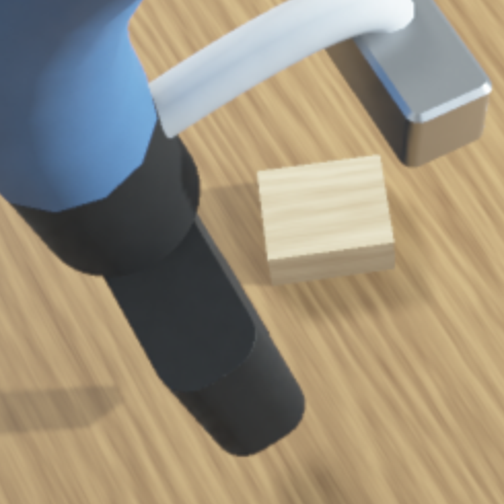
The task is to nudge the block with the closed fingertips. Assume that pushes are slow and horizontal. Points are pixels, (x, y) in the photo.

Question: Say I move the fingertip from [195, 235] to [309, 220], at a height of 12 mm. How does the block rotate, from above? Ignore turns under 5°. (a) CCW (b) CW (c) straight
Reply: c
